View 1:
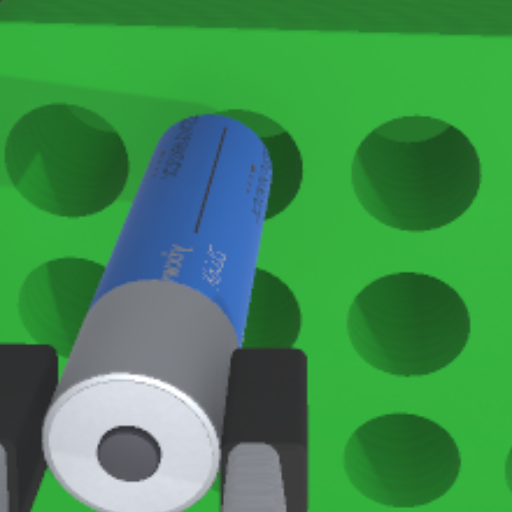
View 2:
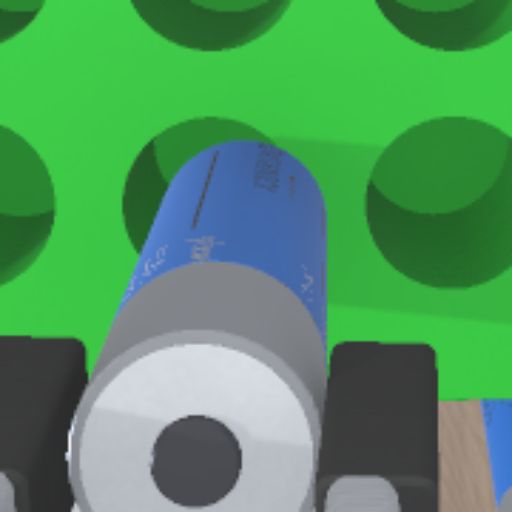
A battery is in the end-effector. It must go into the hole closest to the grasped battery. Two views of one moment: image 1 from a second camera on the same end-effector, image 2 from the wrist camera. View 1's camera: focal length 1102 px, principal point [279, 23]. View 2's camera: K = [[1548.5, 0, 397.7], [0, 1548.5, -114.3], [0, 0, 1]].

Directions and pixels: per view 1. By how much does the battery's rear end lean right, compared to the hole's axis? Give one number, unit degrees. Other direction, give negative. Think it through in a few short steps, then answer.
Tip at [211, 168]
50 mm back along its center line: [161, 343]
If it were straight, that would be at [161, 343]
The difference has a component of 0.0 px right
At about 7.61 px/mm, that's 0.0 / 7.61 = 0.0 mm
Its rear end leans asin(0.0 / 50) = 0° that way
Answer: 0

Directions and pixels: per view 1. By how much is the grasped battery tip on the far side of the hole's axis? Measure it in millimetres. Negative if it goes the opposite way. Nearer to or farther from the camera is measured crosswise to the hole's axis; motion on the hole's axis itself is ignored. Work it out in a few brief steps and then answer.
View 1: tip at [211, 168], hole at [239, 168]
View 2: tip at [244, 221], hole at [211, 204]
Let g be the gap along the axis, d the offset away from view 1's camera, and s the offset to the right in view 1
s ≈ -4.6 mm
In view 1 it looks 1.2 mm out along the axis: 0.47 g + 0.88 d + 0.02 s = 1.2
In view 2 it looks 1.0 mm out along the axis: 0.27 g - 0.96 d + 0.03 s = 1.0
Solving: g = 3.3 mm, d = -0.3 mm
Answer: -0.3

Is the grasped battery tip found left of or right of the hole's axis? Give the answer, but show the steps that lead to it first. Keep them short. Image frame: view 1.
Tip at [211, 168], hole at [239, 168]
Gap along the axis ≈ 3.2 mm
Pushed straight in, it lands at [214, 160]
Its miss has a component of 26.0 px left
Scale that way ≈ 5.66 px/mm
Offset = 26.0 / 5.66 = 4.6 mm
Answer: Left
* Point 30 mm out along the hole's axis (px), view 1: [217, 259]
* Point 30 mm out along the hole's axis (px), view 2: [190, 276]
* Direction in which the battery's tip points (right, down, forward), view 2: [-0.04, -0.06, 1.00]
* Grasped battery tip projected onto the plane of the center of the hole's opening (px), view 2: [245, 214]
